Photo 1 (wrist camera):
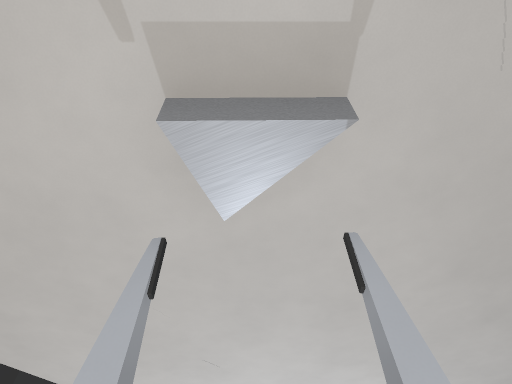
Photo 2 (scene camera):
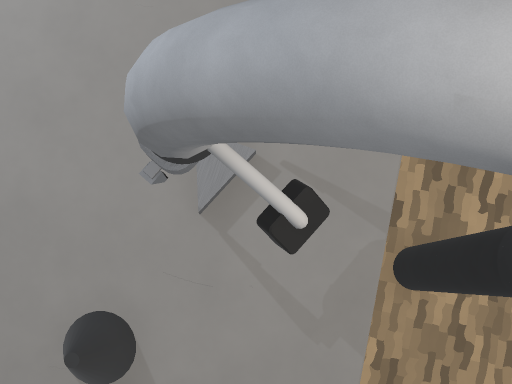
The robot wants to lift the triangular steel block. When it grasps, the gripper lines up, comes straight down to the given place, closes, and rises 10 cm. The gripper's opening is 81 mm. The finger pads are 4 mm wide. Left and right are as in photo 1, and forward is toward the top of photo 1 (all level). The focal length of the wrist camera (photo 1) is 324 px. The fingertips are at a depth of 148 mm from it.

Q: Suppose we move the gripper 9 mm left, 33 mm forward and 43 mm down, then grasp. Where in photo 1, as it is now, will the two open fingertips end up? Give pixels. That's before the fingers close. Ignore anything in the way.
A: (151, 127) and (316, 123)

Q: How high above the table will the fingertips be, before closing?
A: 7 mm

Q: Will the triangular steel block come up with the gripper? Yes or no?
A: No
